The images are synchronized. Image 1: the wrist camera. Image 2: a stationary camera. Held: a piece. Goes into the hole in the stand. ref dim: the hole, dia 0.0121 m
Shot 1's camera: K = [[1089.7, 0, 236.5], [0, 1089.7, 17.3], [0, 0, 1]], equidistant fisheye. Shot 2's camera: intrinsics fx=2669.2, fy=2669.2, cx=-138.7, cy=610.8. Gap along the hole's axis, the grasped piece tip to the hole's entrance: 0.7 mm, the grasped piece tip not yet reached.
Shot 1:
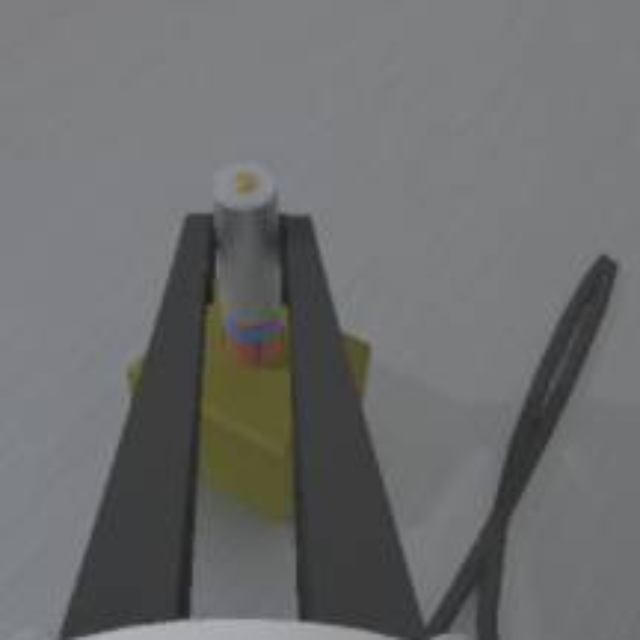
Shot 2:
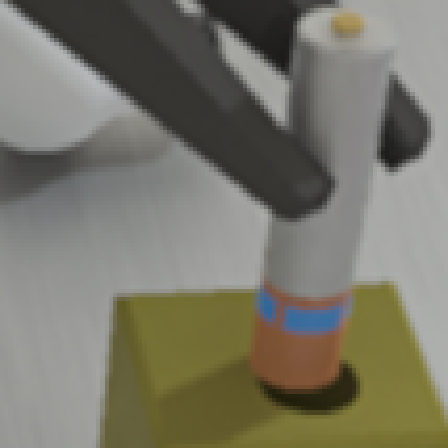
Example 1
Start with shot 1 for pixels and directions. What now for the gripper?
Swing the piece's rear end 2.3° right and 2.0° away from the camera, pivoting on its lower end. Shift the piece 0.0027 m away from the camera. Then guide it straight in.
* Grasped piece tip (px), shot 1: [253, 344]
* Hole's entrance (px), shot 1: [253, 335]
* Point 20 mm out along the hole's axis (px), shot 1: [254, 266]
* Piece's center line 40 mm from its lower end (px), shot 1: [245, 201]
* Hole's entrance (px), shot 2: [308, 381]
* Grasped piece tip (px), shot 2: [293, 365]
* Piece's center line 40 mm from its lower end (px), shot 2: [342, 62]
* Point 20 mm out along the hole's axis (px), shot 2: [332, 242]
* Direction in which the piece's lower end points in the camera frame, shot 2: [-0.02, 0.75, 0.66]
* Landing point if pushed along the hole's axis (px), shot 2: [292, 370]
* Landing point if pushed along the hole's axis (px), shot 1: [253, 346]
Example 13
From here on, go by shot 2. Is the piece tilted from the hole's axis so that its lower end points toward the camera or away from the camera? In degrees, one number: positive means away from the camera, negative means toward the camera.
-3.0
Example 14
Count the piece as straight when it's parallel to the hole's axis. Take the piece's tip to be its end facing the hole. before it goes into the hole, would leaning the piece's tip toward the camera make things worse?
yes
